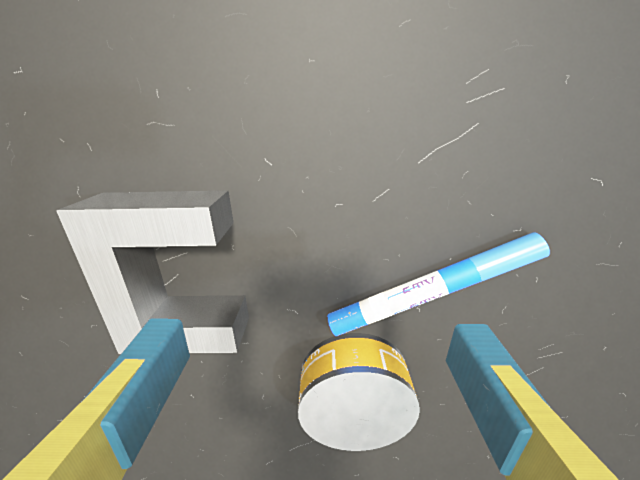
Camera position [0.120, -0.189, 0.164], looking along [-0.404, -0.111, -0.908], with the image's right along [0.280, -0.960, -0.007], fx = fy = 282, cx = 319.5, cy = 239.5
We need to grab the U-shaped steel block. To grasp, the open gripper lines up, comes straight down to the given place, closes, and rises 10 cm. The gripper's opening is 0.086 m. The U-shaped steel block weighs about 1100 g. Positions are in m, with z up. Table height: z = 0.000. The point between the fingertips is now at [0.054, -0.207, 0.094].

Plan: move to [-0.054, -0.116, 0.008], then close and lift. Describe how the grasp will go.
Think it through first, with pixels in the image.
Open fingertips: [97, 332] and [216, 334]
Their height above the table: 0.008 m
Way in: a finger hits the U-shaped steel block at [202, 352].
Answer: A finger hits the U-shaped steel block on the way in.

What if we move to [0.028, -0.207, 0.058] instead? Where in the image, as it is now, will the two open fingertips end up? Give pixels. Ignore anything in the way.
[214, 323] and [393, 326]
